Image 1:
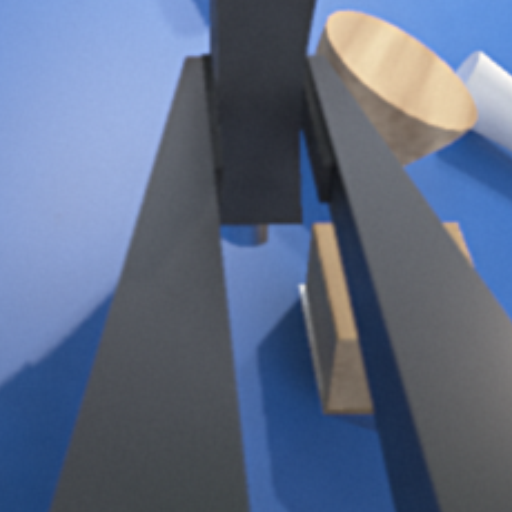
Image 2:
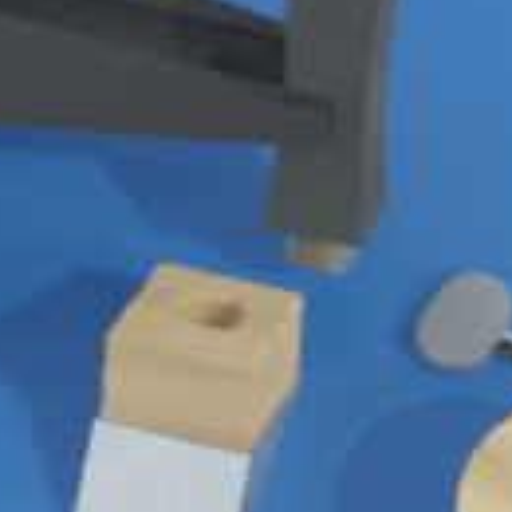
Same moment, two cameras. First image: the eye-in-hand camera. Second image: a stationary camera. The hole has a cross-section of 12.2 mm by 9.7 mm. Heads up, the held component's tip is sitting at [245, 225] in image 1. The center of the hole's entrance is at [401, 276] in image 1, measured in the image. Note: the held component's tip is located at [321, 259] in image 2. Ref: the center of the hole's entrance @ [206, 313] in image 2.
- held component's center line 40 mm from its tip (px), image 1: [255, 40]
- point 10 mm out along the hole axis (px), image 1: [408, 233]
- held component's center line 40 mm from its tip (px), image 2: [338, 59]
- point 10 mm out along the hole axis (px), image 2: [210, 262]
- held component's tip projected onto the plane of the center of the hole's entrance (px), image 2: [321, 260]
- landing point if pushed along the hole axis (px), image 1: [245, 225]
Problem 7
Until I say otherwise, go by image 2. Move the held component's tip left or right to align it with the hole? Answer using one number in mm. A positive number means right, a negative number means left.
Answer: -19.3
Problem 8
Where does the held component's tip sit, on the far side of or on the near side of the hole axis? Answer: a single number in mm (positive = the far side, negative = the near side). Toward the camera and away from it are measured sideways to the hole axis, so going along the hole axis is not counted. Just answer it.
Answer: 20.4
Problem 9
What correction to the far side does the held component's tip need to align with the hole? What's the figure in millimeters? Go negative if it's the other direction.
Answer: -20.4
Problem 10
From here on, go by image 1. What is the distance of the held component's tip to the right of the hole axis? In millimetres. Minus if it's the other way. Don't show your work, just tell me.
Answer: -27.4
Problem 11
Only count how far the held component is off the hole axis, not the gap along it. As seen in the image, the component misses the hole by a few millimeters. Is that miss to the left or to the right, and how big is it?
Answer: To the left, 27.4 mm
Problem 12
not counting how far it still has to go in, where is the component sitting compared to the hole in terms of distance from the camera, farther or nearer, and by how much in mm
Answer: farther, 6.1 mm
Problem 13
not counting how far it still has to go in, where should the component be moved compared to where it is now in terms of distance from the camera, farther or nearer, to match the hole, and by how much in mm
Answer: nearer, 6.1 mm
